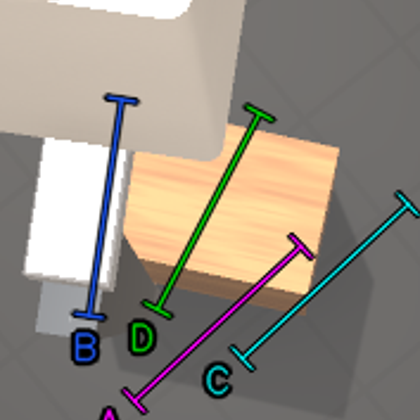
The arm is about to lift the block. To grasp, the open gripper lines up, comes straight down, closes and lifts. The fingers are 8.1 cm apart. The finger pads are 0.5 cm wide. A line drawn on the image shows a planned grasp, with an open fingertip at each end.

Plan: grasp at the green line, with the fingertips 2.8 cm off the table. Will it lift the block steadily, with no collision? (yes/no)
yes
